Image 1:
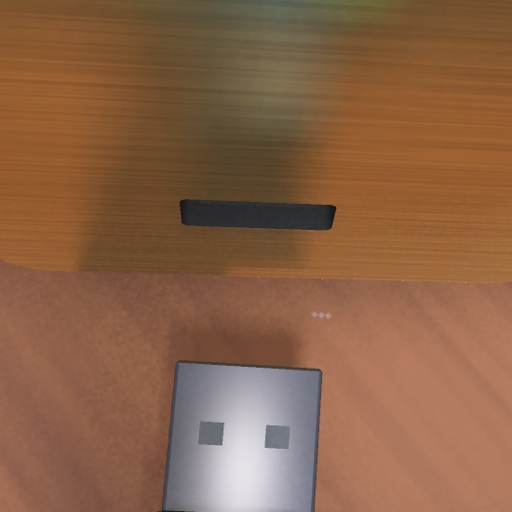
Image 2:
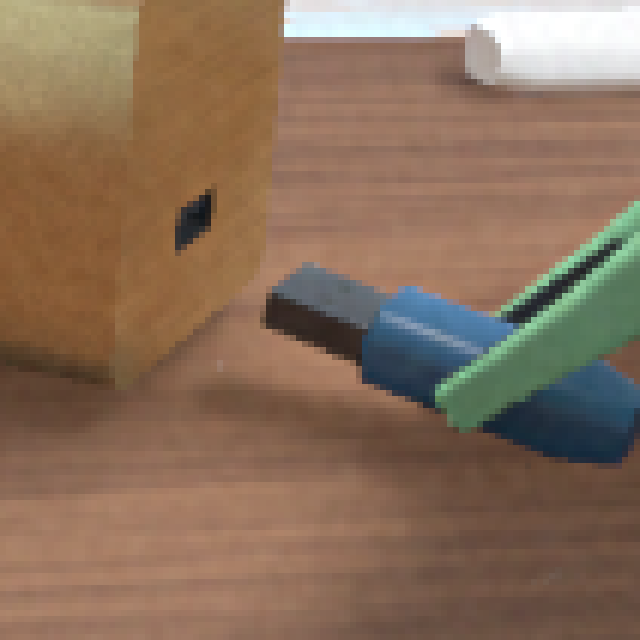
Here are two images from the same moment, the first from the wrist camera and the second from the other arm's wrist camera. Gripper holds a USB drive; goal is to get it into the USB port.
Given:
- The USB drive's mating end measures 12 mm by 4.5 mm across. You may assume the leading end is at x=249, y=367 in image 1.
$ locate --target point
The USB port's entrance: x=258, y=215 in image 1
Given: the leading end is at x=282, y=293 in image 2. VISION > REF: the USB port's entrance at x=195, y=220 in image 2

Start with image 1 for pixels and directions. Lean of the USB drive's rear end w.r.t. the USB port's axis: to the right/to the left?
left
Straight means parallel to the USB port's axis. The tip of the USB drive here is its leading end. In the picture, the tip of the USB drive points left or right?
right
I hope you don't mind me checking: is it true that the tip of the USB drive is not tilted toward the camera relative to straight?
No
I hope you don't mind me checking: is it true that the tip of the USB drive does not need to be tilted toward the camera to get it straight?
Yes
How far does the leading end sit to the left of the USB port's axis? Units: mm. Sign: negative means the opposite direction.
0.3
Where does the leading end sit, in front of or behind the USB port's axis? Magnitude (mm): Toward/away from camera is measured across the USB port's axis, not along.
behind, 6.4 mm
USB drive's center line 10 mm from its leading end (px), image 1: x=240, y=490
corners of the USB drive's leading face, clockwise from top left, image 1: x=175, y=359, x=323, y=368, x=318, y=374, x=179, y=365
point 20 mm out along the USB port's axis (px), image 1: x=251, y=460
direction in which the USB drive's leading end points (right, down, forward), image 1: [0.05, -0.97, 0.25]
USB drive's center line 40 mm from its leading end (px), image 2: x=630, y=429
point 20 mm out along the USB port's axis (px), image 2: x=366, y=252
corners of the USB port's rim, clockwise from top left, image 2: x=177, y=212, x=215, y=185, x=211, y=227, x=173, y=256
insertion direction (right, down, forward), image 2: [-0.89, -0.15, 0.43]
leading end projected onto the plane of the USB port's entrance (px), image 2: x=190, y=274
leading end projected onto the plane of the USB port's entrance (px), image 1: x=253, y=245
